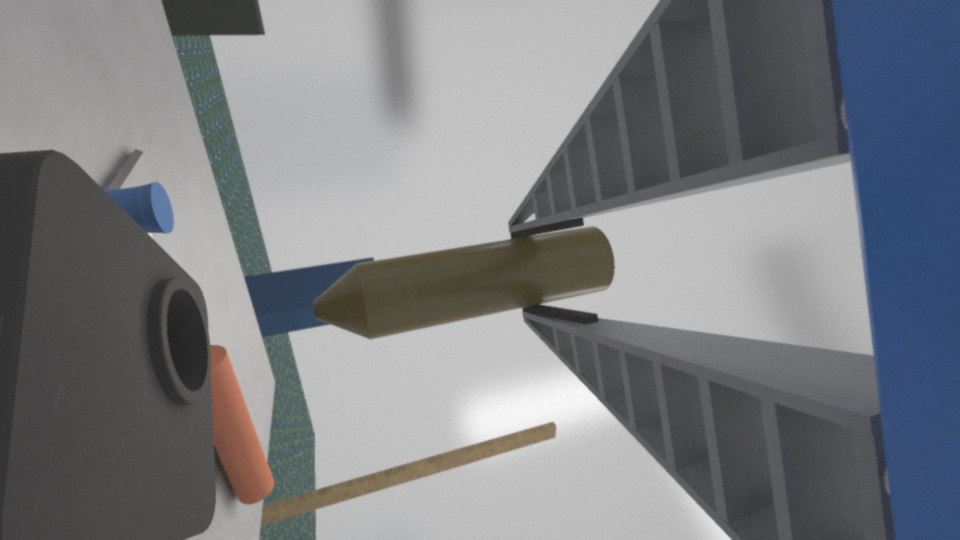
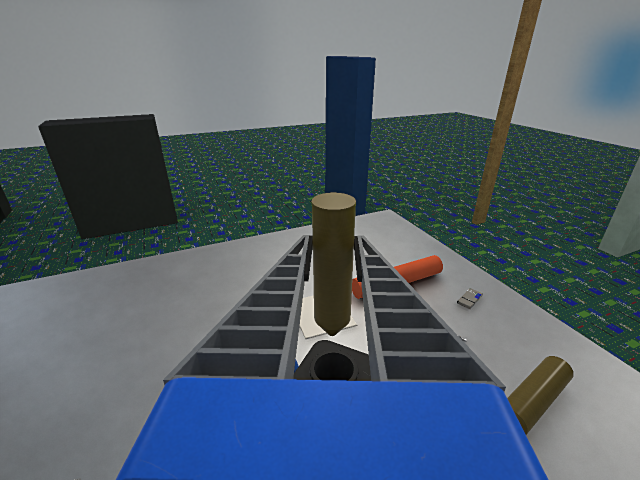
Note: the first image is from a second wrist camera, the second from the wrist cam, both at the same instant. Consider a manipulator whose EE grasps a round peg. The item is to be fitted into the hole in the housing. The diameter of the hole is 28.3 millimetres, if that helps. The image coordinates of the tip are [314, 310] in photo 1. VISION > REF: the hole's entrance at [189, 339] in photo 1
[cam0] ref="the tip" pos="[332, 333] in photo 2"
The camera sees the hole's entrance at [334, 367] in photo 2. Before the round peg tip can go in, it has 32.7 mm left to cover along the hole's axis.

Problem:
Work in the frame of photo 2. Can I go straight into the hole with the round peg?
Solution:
No. Move the round peg 1.8 mm right. Then guide it straight in.
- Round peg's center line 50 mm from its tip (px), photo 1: [475, 280]
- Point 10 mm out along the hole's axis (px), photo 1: [230, 332]
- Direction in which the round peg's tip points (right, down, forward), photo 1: [-0.94, 0.17, -0.29]
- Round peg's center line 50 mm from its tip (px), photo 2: [332, 270]
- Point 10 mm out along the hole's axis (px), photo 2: [334, 357]
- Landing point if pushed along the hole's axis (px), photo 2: [331, 367]
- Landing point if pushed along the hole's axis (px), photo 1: [188, 332]
